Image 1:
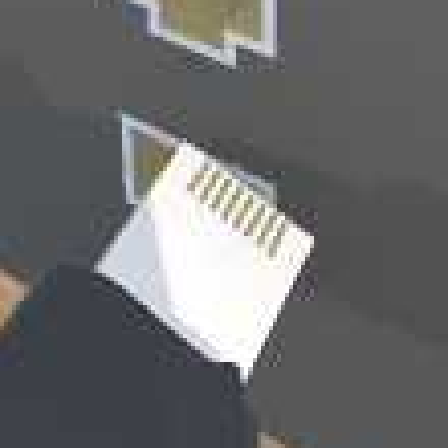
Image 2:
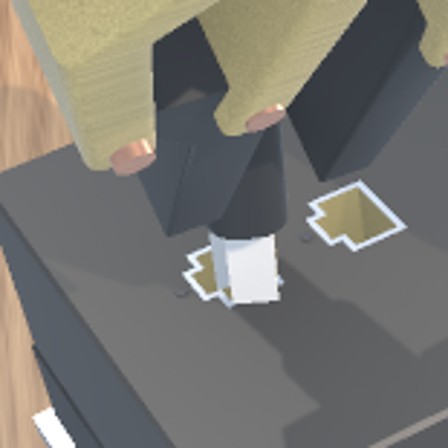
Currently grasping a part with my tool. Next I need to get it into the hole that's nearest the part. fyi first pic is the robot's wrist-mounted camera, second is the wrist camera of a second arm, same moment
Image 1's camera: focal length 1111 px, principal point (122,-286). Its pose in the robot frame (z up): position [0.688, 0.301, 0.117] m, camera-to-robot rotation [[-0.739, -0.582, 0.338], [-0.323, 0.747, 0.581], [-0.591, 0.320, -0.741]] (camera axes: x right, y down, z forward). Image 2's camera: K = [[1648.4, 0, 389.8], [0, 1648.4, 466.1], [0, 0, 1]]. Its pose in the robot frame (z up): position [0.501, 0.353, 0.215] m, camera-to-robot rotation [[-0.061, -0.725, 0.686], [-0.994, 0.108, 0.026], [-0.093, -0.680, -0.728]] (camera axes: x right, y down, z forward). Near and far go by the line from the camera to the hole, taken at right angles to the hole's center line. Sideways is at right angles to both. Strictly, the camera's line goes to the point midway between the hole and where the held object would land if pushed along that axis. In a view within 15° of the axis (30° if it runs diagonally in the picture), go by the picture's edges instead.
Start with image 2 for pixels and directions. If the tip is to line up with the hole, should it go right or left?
left
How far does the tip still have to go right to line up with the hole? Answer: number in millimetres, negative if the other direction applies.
-3
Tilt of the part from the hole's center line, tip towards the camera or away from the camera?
away
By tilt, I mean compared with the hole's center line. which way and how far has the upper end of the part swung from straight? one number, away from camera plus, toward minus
-6°
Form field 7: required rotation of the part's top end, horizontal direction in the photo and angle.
Left, 3°
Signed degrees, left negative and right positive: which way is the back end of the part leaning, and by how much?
+3°
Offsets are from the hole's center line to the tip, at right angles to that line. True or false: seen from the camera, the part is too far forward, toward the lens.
True
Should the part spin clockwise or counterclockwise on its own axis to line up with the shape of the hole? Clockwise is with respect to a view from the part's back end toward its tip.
counterclockwise
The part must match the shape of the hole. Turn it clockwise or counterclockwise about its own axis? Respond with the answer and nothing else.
counterclockwise
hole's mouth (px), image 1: (195,193)
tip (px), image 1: (233,211)
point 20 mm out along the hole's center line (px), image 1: (33,384)
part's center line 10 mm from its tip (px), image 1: (174,309)
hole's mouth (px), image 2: (234,269)
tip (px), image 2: (254,274)
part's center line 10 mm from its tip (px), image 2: (248,224)
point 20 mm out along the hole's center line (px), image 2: (211,158)
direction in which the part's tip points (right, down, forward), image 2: [0.02, 0.61, 0.79]
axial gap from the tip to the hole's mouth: 1 mm
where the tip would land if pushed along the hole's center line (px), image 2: (255,280)
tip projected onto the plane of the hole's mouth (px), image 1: (240,201)
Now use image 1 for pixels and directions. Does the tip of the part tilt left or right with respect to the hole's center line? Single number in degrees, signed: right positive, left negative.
-6
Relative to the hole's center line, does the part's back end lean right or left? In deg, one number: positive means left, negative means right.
-6
